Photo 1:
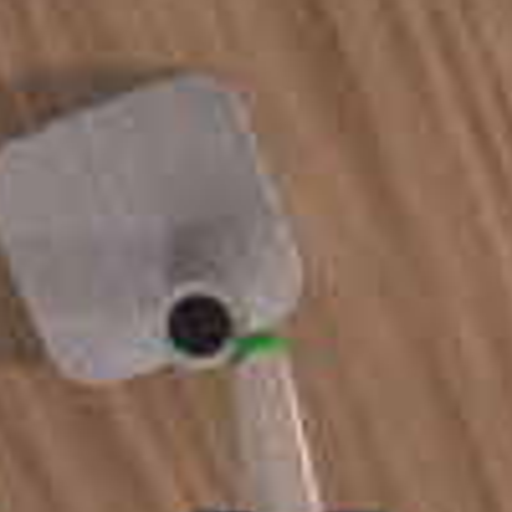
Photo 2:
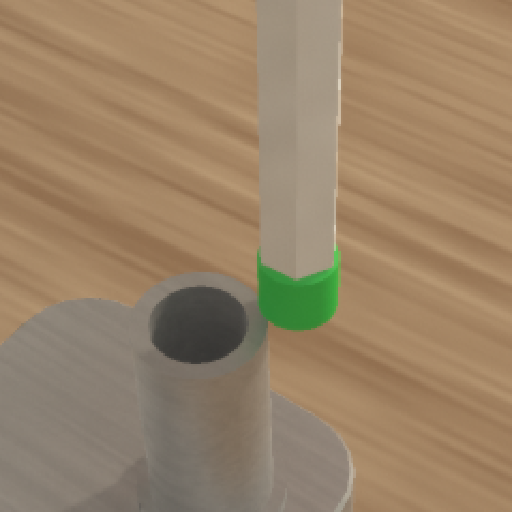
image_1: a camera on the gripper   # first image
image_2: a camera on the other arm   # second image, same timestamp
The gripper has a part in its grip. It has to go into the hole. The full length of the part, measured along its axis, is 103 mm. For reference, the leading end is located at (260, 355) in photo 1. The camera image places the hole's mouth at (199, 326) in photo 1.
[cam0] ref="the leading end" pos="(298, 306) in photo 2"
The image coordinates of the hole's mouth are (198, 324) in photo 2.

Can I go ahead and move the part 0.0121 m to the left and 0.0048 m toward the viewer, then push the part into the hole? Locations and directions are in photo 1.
Not yet. Swing the part's back end 2.1° to the left and 2.1° away from the viewer, pivoting on its leading end. Then make that move, and push it straight in.
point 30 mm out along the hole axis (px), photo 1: (191, 378)
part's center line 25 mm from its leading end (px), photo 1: (266, 397)
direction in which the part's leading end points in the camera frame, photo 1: [-0.04, -0.37, 0.93]
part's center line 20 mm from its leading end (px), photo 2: (298, 192)
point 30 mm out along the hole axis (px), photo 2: (183, 158)
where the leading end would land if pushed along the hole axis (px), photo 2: (298, 313)
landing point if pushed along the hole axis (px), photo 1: (260, 353)
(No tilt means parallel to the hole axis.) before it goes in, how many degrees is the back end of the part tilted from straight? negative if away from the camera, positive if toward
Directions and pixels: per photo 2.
-2.8°
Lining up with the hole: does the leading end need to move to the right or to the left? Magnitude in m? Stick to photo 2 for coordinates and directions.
left, 0.0130 m
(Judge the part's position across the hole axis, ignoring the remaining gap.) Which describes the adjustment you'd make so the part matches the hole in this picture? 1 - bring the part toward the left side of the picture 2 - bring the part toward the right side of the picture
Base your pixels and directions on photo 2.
1
